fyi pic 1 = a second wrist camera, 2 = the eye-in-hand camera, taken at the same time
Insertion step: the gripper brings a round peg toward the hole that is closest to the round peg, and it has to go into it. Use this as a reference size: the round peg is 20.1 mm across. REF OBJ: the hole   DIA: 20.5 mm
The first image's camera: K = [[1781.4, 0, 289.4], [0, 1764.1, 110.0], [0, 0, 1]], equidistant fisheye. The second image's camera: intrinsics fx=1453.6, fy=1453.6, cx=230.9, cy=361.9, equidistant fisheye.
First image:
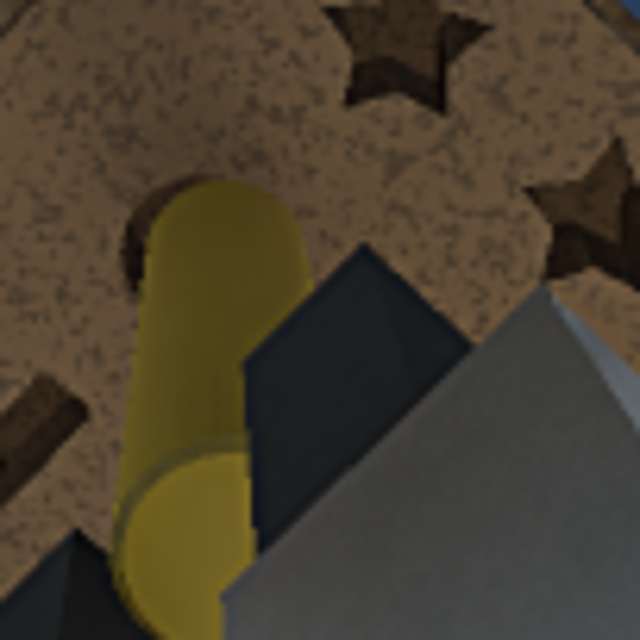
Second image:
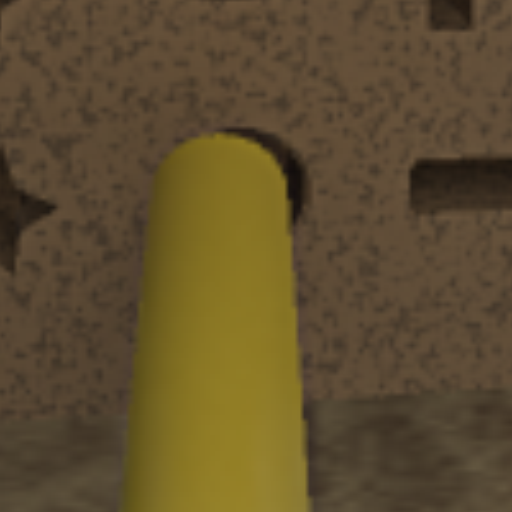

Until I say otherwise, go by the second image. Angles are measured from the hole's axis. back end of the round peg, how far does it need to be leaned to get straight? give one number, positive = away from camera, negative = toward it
-1.5°
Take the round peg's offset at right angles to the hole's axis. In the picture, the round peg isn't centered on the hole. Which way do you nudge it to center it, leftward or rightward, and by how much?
Rightward, 2.6 mm
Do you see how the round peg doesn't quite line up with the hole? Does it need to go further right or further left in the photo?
It needs to go further right.
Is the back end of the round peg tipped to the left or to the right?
left
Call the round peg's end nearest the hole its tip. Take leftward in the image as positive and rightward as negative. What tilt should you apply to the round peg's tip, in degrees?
6.2°
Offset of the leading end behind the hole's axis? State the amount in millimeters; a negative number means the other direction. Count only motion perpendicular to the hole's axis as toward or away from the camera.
-2.4
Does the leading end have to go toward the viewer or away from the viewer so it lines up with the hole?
Away
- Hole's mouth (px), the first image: x=200, y=256
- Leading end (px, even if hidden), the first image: x=226, y=254
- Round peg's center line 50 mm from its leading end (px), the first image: x=231, y=384
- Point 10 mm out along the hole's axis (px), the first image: x=197, y=285
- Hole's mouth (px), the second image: x=238, y=196
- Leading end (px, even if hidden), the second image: x=219, y=192
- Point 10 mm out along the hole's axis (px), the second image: x=245, y=225
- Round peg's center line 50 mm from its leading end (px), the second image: x=216, y=388
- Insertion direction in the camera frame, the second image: [-0.10, -0.52, 0.85]
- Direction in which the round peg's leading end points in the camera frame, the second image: [0.00, -0.56, 0.83]
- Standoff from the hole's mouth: 2.1 mm
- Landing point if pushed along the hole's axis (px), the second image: x=217, y=186
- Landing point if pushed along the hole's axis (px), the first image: x=226, y=248
